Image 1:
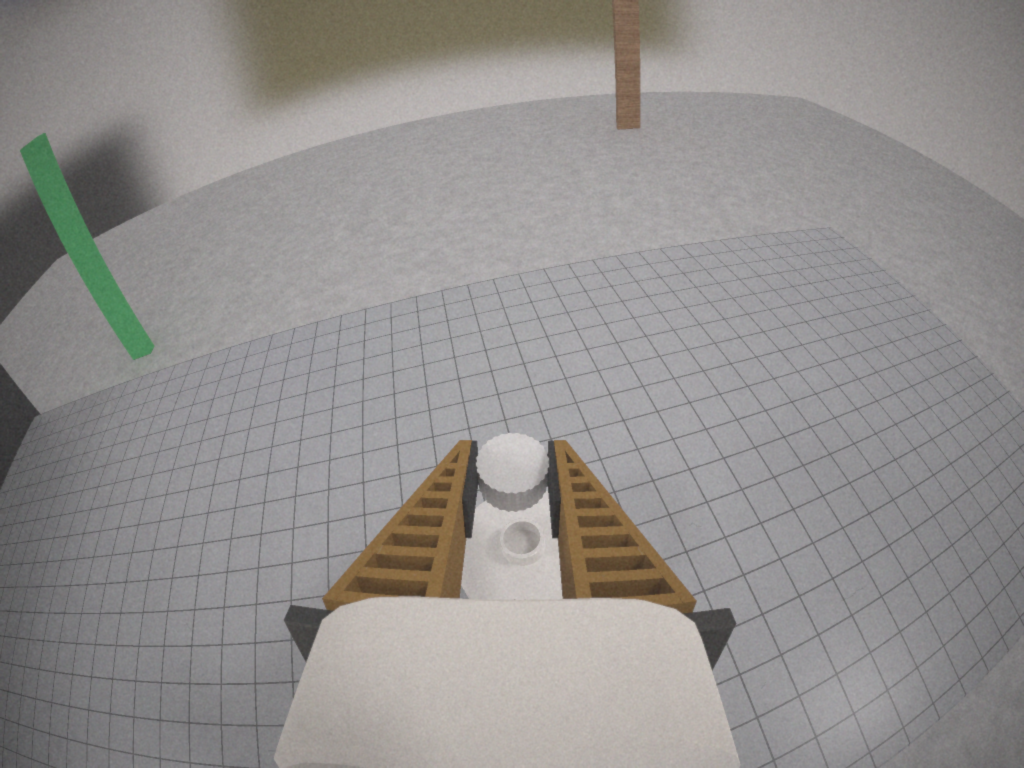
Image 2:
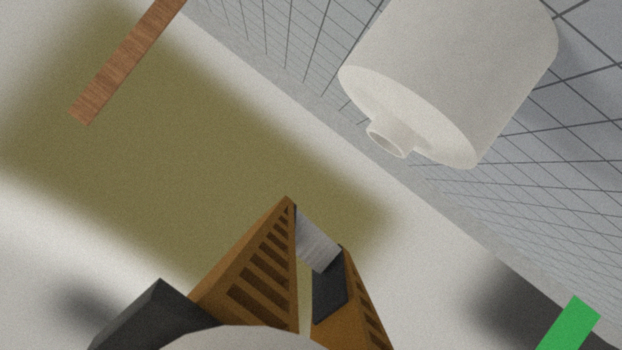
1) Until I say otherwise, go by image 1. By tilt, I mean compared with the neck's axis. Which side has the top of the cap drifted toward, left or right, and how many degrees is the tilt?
Right, 5°

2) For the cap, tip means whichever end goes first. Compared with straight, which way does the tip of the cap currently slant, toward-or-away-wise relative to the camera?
Away from the camera

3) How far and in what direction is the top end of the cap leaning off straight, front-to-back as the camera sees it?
2° toward the camera

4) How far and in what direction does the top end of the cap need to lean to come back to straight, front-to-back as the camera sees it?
2° away from the camera

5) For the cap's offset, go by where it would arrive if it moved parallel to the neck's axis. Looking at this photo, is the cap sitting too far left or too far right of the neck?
It's sitting too far right.

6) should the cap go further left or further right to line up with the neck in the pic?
further left

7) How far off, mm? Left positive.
-1.0 mm

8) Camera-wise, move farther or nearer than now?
Nearer

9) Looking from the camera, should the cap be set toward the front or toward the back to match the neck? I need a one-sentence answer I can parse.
It should be set toward the front.

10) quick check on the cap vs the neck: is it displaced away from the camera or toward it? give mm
away from the camera, 1.3 mm
